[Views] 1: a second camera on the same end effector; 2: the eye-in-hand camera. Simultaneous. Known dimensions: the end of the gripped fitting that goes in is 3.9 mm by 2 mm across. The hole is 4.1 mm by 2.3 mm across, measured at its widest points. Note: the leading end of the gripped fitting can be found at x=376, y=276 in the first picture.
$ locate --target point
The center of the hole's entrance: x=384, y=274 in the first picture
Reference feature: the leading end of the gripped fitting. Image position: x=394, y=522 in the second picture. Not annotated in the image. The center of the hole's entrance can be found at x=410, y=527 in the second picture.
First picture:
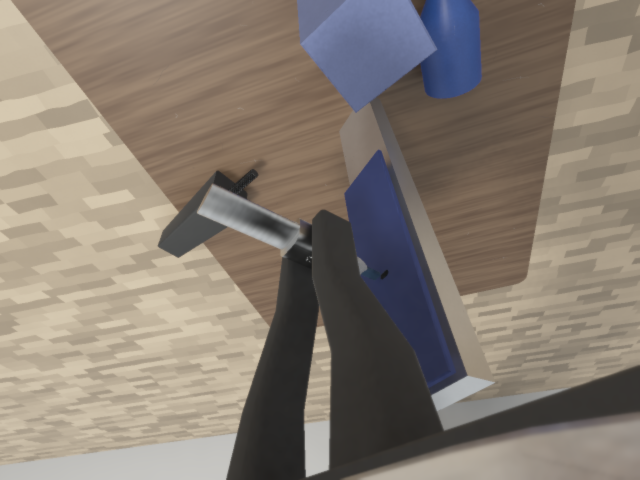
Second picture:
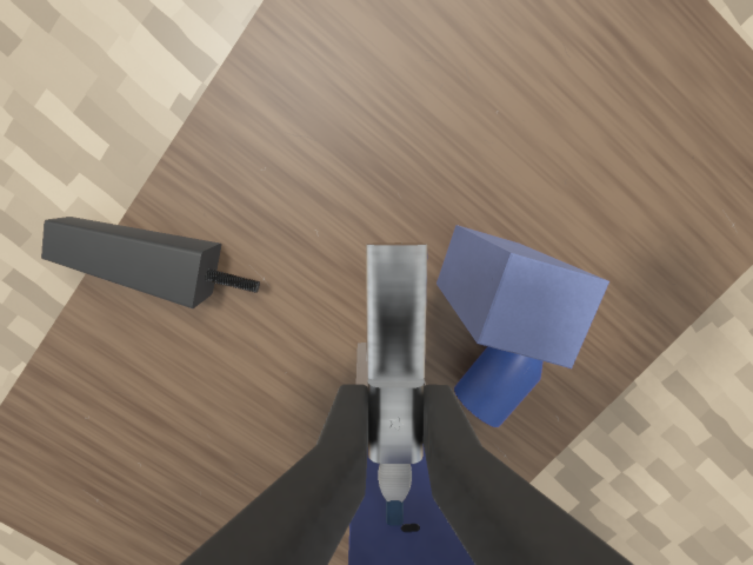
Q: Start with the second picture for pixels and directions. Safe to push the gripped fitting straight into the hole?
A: Not yet. Tilt the gripped fitting's back end 3.8° left and 2.3° closer to the camera, pivoting on its leading end. Turn it 2.3° counterclockwise, as seen from its back end. Shift the gripped fitting 3.4 mm right and 1.5 mm closer to the camera. Then push it straight in.
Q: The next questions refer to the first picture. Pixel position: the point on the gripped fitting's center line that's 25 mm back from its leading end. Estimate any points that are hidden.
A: x=316, y=249
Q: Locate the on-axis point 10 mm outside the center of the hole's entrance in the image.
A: x=360, y=266
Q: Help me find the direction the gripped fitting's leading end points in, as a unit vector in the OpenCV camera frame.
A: [0.83, 0.38, 0.40]
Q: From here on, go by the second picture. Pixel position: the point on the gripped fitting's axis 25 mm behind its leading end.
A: x=395, y=420
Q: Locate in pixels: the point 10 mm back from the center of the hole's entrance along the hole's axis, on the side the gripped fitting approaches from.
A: x=408, y=489
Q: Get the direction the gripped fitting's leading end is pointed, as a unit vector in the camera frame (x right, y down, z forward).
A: [0.01, 0.98, 0.21]
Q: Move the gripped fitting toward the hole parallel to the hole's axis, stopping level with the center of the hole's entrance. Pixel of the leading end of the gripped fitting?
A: x=394, y=523
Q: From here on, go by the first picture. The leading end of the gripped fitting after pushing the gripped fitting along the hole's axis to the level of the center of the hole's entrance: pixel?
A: x=377, y=276
